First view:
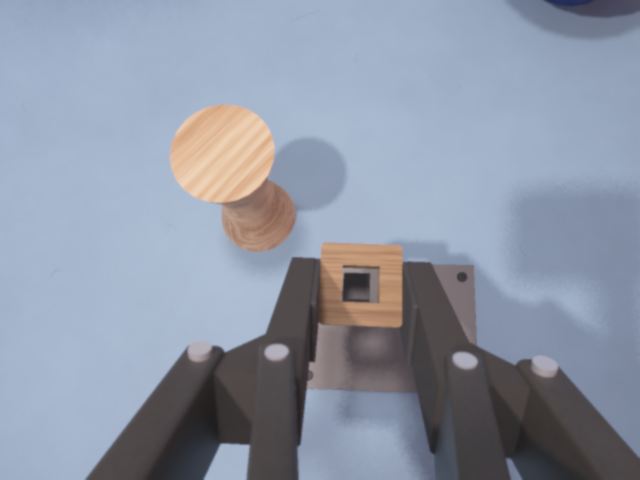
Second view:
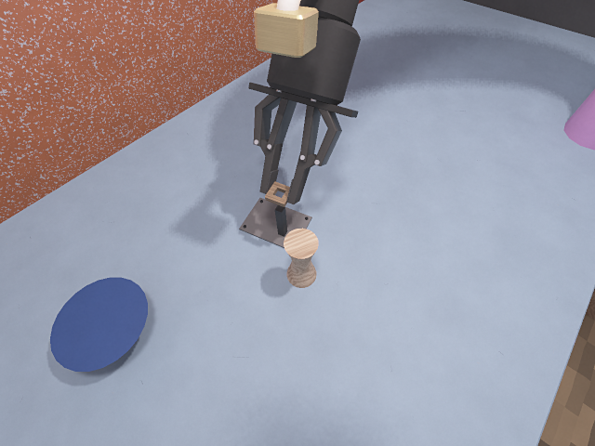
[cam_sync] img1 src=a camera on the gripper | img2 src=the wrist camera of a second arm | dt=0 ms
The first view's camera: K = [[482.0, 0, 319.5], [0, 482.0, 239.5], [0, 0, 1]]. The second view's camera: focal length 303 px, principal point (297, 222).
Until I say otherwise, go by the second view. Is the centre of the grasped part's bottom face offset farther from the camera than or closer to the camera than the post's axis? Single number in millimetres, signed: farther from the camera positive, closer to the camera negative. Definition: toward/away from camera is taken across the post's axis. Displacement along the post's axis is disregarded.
2.3
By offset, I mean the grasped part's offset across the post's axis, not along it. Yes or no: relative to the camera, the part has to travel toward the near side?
Yes
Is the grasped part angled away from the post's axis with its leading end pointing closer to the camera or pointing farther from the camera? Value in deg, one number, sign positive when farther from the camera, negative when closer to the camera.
0
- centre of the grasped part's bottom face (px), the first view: (359, 286)
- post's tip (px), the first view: (356, 285)
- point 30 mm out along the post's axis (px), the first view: (361, 271)
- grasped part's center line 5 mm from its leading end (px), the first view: (360, 283)
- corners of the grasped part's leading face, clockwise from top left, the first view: (321, 246), (399, 248), (399, 328), (318, 324)
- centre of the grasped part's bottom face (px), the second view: (279, 195)
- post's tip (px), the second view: (280, 208)
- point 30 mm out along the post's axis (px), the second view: (278, 191)
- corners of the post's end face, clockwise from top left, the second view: (278, 204), (285, 206), (281, 212), (274, 209)
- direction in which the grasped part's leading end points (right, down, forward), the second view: [0.03, 0.55, 0.84]
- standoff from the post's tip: 19.2 mm
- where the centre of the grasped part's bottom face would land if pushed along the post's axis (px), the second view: (281, 206)
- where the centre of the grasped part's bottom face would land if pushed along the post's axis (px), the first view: (357, 293)
